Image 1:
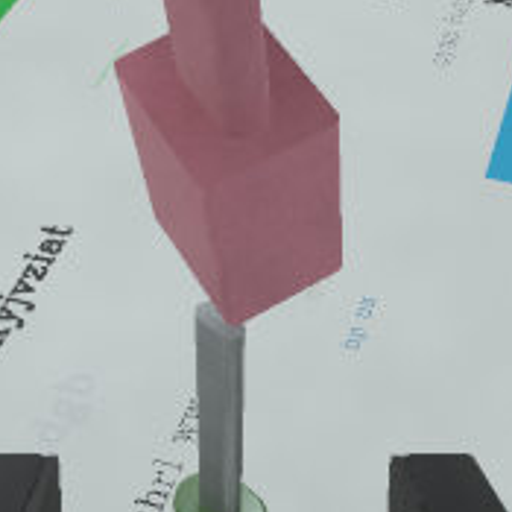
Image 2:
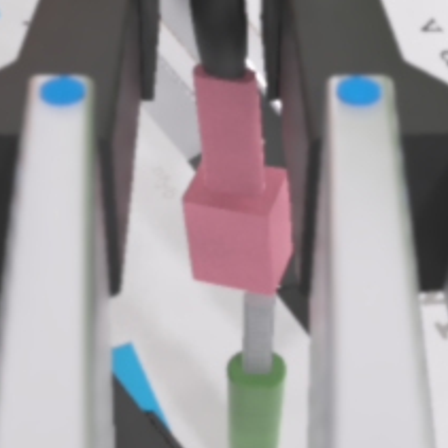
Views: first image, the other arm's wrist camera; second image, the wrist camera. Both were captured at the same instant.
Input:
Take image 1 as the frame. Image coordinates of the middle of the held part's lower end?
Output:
(246, 240)
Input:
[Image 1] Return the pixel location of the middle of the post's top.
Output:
(219, 320)
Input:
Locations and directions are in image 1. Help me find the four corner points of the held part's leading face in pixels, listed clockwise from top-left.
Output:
(151, 213), (261, 156), (346, 268), (231, 331)
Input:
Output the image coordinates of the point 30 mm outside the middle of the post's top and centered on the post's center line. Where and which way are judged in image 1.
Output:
(218, 65)
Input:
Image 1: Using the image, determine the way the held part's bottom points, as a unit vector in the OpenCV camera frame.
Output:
[0.10, 0.45, 0.88]
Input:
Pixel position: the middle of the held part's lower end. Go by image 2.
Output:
(242, 265)
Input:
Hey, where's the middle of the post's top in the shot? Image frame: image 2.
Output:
(259, 297)
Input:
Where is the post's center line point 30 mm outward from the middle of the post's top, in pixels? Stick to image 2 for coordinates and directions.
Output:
(262, 214)
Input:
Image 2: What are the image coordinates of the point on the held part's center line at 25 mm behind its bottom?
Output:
(232, 163)
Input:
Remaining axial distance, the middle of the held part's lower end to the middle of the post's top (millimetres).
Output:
12.9 mm
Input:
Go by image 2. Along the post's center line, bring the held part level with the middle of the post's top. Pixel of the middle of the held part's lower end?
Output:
(242, 298)
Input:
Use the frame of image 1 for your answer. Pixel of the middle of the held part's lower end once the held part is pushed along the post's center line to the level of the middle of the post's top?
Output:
(244, 335)
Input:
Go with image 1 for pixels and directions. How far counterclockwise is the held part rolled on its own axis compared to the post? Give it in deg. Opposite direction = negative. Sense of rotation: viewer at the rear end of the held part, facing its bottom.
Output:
-16
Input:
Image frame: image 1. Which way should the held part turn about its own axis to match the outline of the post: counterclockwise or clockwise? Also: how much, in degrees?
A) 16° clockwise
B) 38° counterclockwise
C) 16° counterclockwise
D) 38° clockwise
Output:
C
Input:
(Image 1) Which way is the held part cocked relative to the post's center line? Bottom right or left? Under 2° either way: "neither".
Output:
Right
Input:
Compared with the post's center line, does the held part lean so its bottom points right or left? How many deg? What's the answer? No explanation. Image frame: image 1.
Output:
6° right
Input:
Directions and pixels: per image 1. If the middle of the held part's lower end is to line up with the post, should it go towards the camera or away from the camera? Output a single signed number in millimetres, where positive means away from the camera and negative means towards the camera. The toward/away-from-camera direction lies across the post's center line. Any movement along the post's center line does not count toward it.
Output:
2.0
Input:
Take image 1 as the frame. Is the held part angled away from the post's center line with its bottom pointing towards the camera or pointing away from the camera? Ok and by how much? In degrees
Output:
12° away
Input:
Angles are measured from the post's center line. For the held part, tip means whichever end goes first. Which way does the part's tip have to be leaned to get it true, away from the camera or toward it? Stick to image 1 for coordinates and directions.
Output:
Toward
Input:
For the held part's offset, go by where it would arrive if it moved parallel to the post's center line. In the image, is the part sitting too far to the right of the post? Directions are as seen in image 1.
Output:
Yes
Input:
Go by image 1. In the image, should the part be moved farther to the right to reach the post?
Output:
No
